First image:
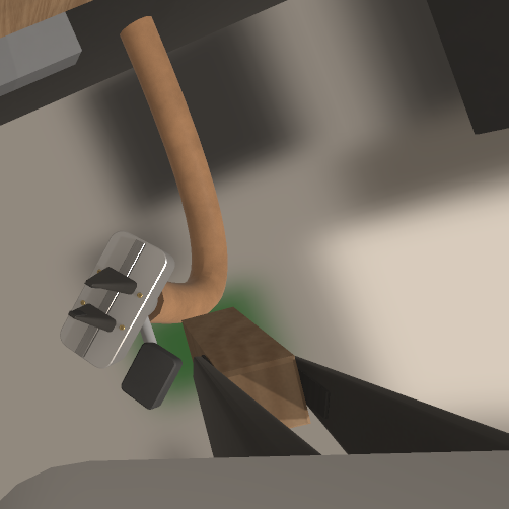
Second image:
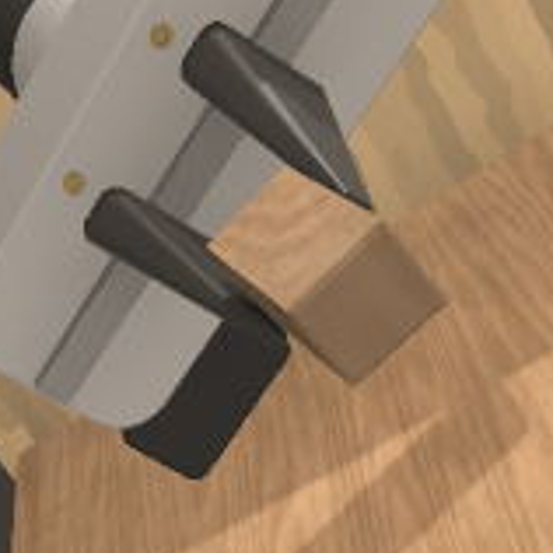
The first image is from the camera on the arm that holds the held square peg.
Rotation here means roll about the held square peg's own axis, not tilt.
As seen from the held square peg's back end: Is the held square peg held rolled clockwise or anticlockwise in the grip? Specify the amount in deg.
Anticlockwise, 15°
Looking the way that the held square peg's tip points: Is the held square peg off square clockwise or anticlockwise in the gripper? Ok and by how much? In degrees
Anticlockwise, 15°
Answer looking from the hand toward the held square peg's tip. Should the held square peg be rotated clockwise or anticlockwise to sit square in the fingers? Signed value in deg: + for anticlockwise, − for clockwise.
-15
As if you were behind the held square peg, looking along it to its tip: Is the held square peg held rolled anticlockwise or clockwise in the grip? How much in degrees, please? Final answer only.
Anticlockwise, 15°
